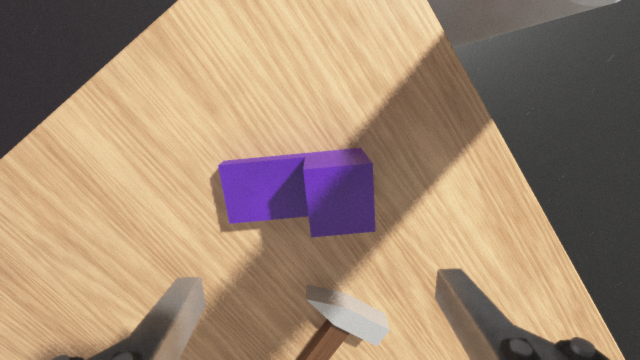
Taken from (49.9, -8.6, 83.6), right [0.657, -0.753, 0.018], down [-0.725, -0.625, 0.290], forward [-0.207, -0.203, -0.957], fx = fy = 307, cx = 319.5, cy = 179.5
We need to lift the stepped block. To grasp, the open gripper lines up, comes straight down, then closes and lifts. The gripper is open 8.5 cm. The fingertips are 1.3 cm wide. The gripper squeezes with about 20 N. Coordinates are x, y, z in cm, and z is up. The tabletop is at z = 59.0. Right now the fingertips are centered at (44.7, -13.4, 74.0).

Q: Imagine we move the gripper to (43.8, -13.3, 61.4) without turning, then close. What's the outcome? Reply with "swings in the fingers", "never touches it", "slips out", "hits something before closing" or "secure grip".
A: hits something before closing

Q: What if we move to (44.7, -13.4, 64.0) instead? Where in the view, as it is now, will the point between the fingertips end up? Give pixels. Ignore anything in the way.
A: (317, 195)

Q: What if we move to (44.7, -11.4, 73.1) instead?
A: (279, 243)

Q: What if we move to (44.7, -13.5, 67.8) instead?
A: (319, 219)

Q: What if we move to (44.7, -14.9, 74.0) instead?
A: (349, 310)

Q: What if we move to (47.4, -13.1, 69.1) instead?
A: (349, 187)

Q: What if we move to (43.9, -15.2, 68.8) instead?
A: (333, 257)

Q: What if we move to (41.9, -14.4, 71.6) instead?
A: (294, 306)

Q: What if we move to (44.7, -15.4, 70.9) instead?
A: (349, 269)
